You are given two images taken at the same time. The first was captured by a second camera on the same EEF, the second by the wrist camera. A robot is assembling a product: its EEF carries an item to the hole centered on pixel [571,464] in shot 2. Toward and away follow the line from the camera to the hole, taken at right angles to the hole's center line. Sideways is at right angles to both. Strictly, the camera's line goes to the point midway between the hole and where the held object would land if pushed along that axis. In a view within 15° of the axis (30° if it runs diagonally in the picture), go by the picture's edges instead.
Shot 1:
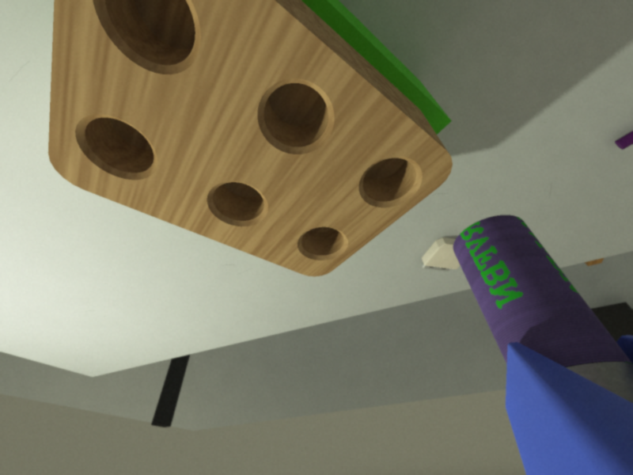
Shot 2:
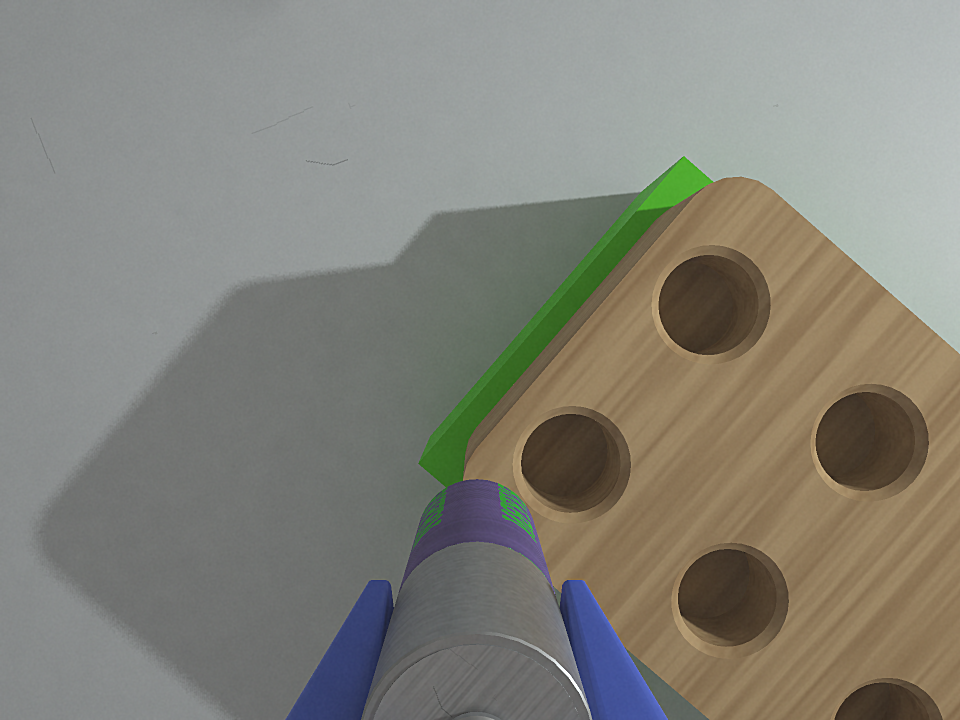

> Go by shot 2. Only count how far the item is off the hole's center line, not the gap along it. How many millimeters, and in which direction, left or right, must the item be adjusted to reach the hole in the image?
22 mm, right
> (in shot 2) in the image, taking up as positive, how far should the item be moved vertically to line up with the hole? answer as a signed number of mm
+6 mm
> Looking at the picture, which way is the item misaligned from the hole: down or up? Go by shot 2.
Down
